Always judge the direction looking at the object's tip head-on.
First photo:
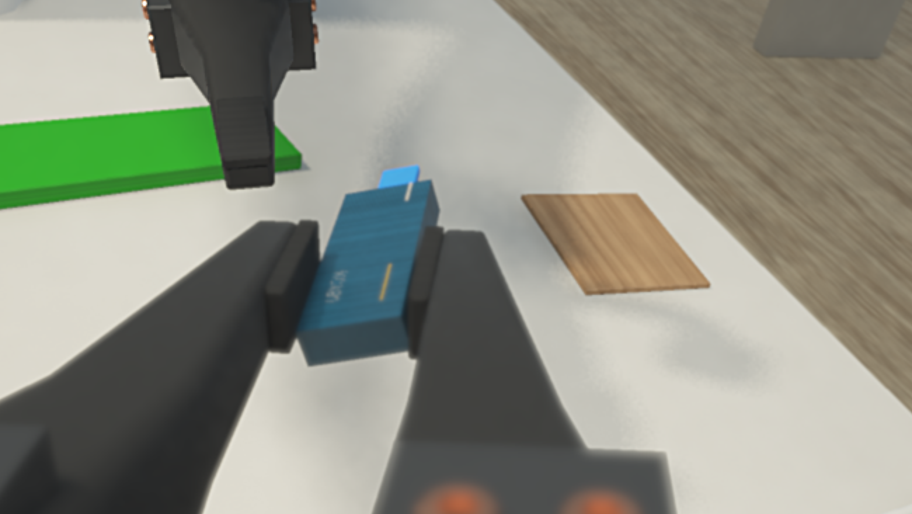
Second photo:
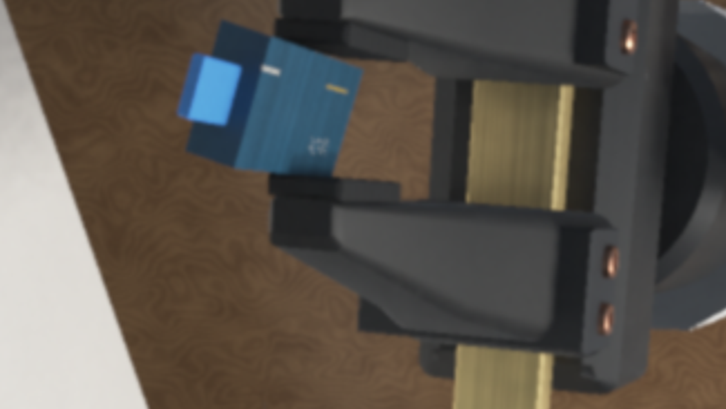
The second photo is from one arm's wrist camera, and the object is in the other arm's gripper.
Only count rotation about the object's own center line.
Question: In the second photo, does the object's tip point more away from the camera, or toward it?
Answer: toward

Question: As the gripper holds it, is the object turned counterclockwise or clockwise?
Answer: clockwise

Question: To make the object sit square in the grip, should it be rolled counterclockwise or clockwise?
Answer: counterclockwise
